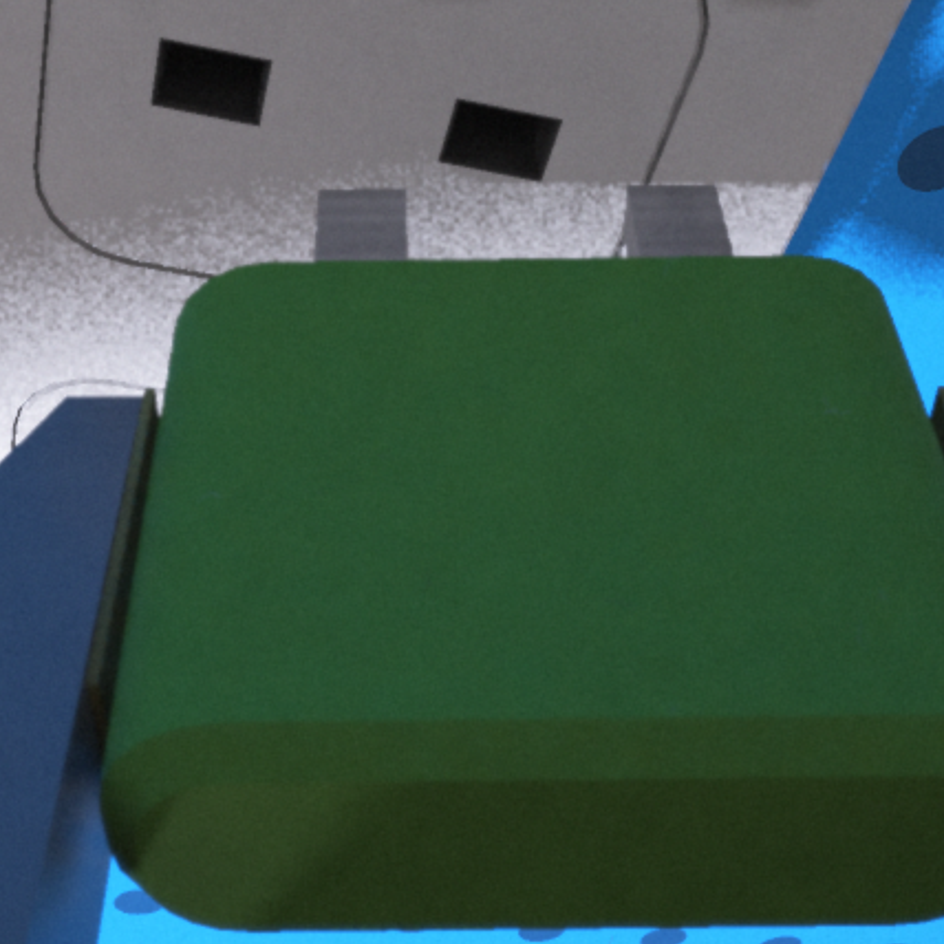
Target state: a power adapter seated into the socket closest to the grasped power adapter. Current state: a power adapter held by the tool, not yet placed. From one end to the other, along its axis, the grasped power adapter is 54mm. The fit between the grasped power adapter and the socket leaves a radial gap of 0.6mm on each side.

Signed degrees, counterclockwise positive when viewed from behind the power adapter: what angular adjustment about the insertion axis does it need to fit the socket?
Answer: -14
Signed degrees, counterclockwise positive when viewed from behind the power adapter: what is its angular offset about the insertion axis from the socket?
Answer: +14
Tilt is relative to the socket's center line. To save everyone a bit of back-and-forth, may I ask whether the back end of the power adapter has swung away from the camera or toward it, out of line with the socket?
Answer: Toward
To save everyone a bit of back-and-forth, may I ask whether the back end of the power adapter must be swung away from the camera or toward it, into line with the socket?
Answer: Away
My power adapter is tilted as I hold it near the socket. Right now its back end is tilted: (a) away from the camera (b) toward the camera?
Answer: b
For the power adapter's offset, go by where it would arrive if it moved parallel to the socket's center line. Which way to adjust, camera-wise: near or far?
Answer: Near.
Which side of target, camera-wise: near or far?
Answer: Far.
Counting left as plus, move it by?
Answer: 12 mm
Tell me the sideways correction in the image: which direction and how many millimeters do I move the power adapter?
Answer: Left, 12 mm
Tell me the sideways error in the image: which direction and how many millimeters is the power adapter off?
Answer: Right, 12 mm
